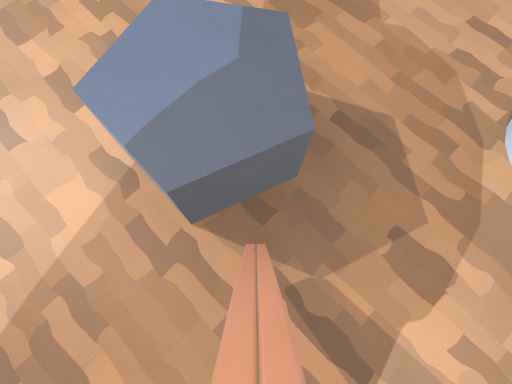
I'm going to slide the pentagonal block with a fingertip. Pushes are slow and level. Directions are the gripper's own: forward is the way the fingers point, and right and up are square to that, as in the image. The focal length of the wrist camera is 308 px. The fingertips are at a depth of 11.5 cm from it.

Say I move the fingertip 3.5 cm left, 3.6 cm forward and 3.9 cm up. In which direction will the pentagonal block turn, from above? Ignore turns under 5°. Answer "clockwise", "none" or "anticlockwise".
clockwise

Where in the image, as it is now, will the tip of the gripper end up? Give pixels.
(173, 130)

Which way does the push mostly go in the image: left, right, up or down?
up

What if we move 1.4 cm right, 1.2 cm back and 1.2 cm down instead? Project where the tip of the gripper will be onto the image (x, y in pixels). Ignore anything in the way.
(295, 304)
